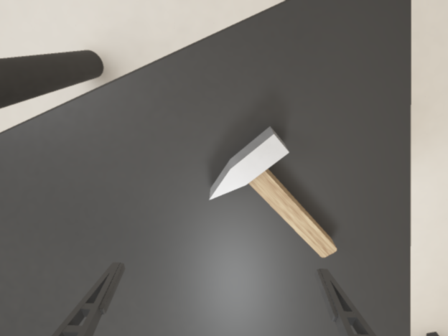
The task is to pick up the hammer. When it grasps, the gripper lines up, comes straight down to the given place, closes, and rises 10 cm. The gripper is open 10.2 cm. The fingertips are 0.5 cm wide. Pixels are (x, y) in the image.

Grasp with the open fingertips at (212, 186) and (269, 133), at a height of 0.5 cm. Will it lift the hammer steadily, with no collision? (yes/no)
no
